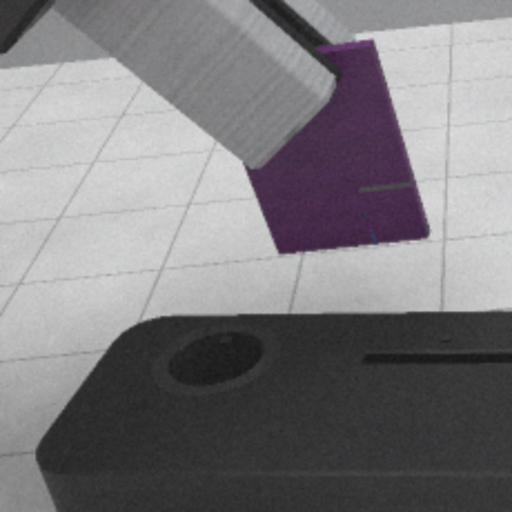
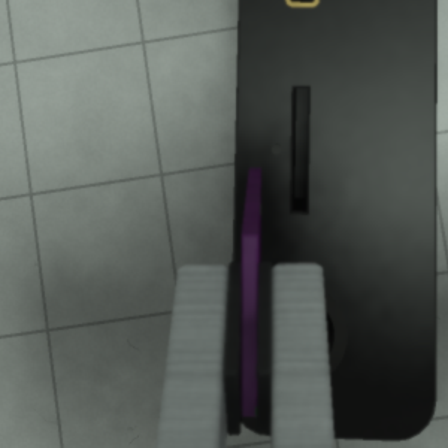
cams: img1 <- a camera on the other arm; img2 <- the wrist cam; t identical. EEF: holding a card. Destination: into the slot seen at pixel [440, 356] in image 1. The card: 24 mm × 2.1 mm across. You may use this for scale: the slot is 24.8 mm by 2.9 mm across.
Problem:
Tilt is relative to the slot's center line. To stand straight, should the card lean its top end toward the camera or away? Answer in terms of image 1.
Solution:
away
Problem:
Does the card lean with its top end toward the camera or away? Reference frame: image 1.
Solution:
toward
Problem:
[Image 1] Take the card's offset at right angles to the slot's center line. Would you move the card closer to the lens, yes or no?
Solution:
Yes
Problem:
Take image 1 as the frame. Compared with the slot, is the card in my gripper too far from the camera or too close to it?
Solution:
It's too far from the camera.
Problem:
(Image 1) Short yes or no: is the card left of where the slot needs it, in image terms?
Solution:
Yes
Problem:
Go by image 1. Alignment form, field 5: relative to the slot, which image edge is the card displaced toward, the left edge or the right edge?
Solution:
Left edge
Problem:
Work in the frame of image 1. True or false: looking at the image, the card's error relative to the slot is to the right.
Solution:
False
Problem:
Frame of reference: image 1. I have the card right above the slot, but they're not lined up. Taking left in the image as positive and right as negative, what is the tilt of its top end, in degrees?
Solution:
6°
